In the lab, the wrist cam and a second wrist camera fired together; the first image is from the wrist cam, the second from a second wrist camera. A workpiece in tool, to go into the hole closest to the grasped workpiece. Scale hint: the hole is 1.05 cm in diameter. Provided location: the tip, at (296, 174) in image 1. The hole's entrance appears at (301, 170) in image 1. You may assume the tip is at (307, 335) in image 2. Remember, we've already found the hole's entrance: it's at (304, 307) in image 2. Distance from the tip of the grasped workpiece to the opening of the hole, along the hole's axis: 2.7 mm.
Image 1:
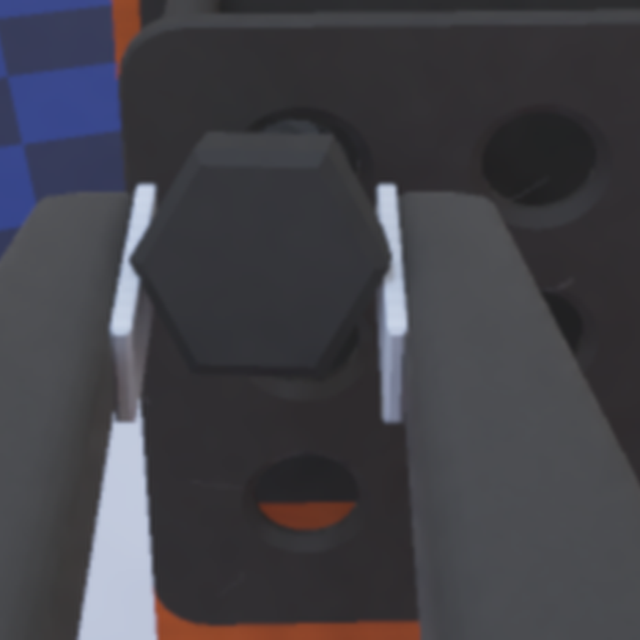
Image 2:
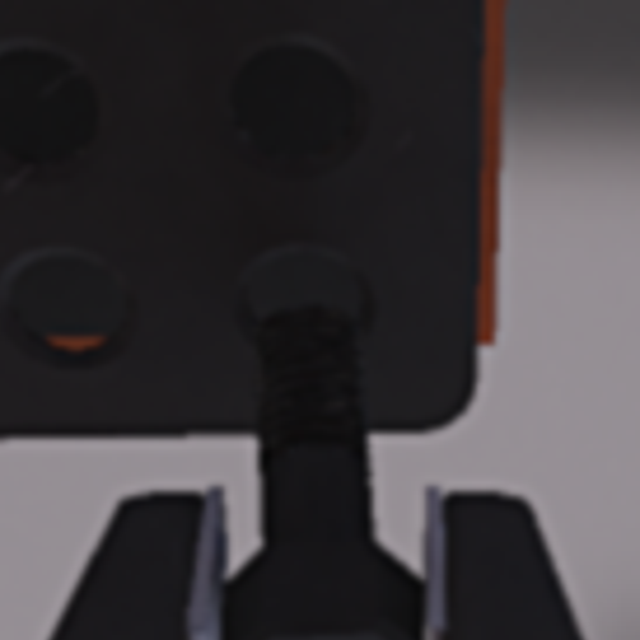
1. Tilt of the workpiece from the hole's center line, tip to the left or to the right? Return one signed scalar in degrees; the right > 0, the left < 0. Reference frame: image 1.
+4
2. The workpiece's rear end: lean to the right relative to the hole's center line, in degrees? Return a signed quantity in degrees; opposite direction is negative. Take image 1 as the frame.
-4
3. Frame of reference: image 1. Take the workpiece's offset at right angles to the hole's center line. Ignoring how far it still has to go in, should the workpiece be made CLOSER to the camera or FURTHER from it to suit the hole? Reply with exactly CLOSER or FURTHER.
FURTHER
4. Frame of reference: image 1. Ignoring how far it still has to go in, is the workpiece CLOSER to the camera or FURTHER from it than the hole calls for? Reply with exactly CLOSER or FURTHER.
CLOSER
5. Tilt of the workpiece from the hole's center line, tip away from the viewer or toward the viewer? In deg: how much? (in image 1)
away, 20 degrees
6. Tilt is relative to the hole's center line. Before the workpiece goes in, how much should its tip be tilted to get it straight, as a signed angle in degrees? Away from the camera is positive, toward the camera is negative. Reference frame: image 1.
-20°
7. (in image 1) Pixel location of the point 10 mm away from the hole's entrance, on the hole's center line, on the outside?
(300, 232)
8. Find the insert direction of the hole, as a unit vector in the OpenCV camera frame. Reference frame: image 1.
[-0.04, -0.41, 0.91]
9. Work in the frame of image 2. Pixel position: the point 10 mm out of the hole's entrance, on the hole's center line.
(299, 368)
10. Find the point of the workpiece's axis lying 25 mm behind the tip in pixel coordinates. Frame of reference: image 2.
(320, 577)
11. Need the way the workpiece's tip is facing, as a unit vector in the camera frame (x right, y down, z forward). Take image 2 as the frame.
[-0.07, -0.87, 0.49]
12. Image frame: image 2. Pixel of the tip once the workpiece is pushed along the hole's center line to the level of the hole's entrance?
(309, 319)
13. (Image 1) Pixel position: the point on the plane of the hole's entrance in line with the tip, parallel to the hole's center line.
(296, 158)
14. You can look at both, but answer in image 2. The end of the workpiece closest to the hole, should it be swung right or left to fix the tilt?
It should be swung right.
